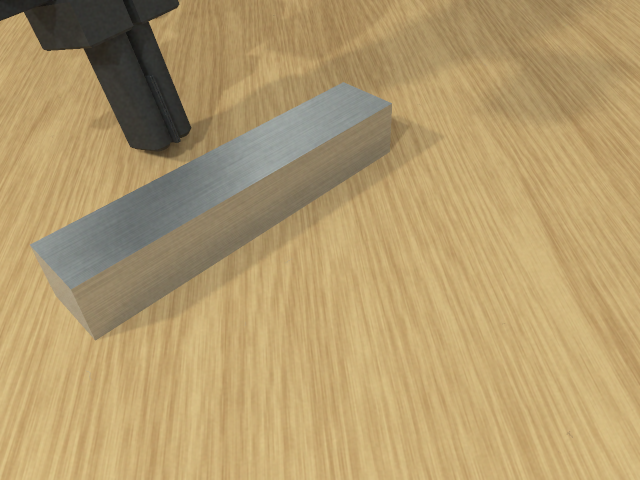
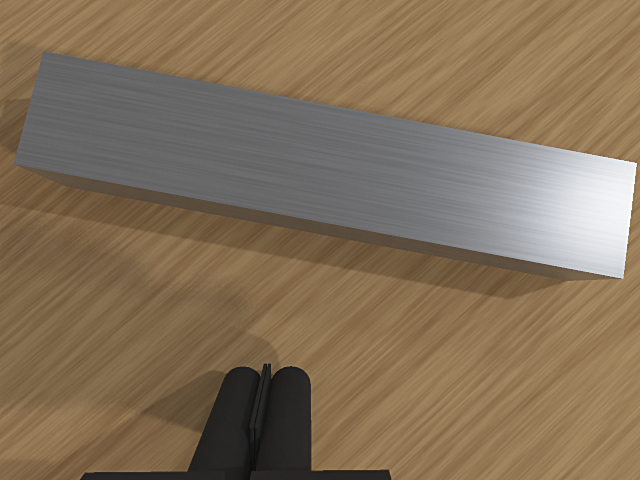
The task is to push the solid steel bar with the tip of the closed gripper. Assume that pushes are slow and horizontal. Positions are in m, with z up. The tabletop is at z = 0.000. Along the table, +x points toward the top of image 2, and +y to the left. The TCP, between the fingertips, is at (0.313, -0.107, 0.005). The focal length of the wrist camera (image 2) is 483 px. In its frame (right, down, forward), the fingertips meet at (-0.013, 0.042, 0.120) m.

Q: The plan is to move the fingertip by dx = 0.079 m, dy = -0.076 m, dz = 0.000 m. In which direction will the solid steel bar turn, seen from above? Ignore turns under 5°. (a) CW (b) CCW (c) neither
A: b

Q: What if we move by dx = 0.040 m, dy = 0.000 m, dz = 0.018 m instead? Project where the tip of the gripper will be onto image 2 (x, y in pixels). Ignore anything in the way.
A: (263, 239)

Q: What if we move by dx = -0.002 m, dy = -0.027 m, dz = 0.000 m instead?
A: (377, 417)
